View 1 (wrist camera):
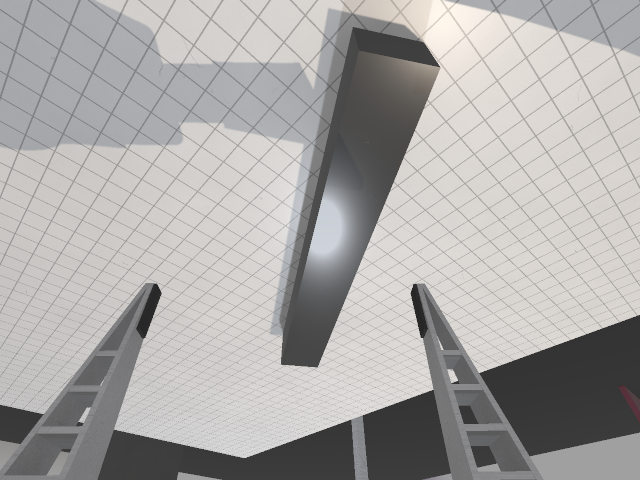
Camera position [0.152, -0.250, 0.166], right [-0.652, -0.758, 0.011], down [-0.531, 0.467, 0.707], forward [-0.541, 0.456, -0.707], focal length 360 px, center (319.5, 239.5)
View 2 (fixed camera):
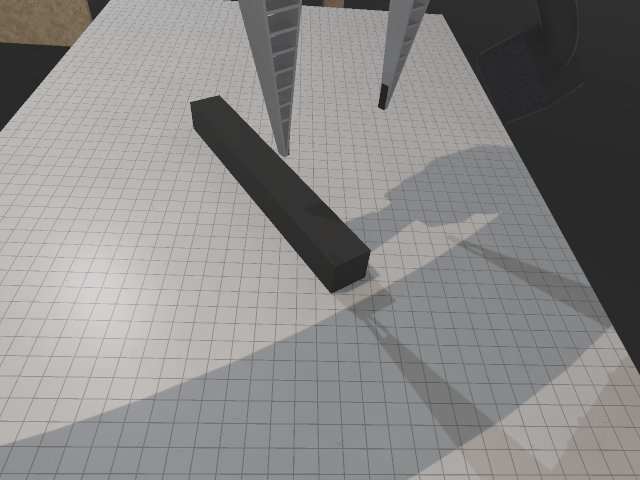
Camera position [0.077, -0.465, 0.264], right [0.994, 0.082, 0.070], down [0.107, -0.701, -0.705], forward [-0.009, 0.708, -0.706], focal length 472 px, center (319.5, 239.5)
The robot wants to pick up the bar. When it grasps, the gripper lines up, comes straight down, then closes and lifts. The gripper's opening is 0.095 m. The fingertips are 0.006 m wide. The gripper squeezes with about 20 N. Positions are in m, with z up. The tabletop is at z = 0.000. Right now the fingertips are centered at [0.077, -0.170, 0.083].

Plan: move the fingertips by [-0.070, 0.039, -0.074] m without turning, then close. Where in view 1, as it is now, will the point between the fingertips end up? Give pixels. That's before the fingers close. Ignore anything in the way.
[323, 271]

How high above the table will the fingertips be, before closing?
0.009 m

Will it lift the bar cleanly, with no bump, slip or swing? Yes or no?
Yes
